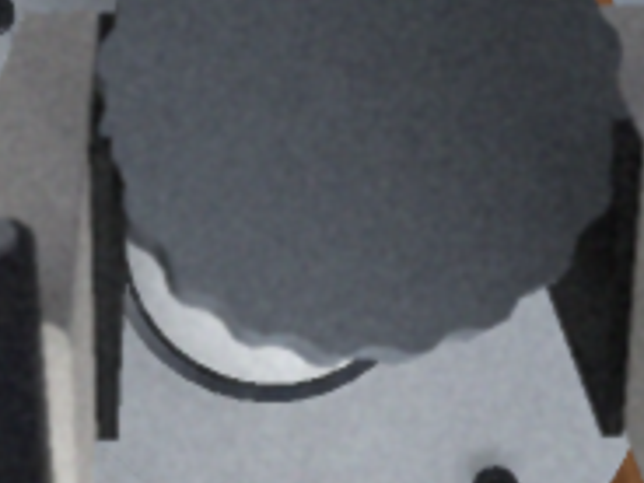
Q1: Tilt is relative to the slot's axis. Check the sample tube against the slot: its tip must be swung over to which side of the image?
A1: Right
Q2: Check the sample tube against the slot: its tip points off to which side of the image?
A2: Left
